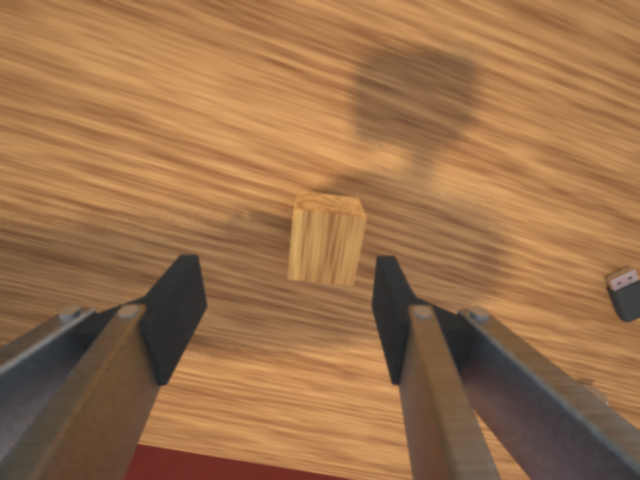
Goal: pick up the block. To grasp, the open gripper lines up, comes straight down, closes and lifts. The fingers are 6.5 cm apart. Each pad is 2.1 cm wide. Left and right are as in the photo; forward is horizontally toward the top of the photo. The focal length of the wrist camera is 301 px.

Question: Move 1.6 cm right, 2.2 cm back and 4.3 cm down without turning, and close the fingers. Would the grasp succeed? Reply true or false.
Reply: true
